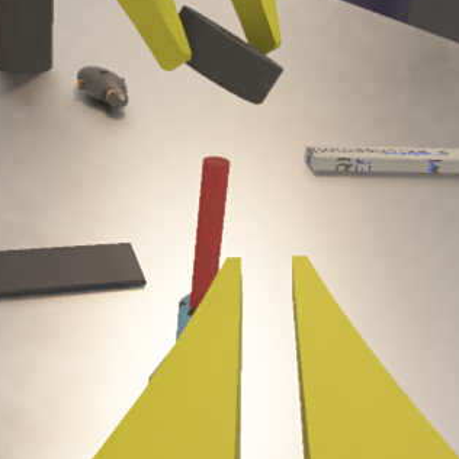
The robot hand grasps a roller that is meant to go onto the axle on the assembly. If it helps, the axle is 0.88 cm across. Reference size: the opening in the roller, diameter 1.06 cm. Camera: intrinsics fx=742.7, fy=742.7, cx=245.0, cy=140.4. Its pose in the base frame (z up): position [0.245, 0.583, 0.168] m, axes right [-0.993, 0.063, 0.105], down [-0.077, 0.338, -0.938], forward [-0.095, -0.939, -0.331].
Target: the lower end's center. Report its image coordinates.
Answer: (211, 73)

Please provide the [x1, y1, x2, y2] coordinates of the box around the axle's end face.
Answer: [202, 156, 230, 166]

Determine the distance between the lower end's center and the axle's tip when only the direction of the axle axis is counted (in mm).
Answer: 26.8

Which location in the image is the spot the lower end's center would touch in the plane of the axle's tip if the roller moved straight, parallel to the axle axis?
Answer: (203, 154)

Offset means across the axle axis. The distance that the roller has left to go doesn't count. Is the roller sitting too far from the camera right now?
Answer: Yes

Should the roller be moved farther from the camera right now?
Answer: No

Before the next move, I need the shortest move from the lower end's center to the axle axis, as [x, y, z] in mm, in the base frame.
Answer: [-4.0, 5.2, 0.0]

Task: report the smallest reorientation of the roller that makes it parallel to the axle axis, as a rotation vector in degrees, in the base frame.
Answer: [-6, 27, 0]

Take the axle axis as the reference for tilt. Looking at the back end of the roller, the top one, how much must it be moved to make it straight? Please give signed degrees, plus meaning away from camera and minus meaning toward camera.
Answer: -8°

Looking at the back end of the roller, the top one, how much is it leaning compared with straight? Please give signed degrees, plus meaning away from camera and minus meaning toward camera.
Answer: +8°

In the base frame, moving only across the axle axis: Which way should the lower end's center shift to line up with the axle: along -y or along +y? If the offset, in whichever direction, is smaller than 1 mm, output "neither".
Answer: +y

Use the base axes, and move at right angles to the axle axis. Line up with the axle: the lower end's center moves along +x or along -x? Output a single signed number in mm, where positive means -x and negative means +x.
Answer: 4.0

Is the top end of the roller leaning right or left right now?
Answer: Right

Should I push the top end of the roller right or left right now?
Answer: Left
